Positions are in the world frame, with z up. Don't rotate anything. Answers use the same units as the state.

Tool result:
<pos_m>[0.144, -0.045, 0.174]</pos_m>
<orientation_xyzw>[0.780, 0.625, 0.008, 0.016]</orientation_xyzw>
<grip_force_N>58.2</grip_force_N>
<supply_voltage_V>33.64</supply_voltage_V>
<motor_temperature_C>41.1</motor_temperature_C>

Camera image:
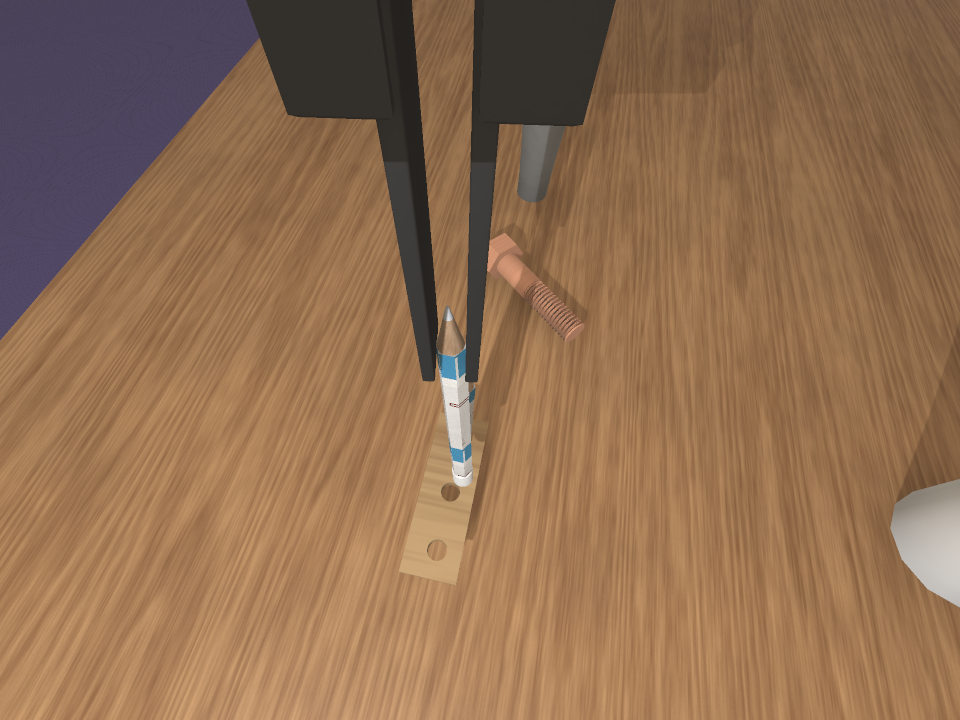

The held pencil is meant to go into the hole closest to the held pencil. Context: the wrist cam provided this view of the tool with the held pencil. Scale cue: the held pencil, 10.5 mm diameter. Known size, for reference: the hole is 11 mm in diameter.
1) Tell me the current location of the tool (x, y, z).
[0.144, -0.045, 0.174]
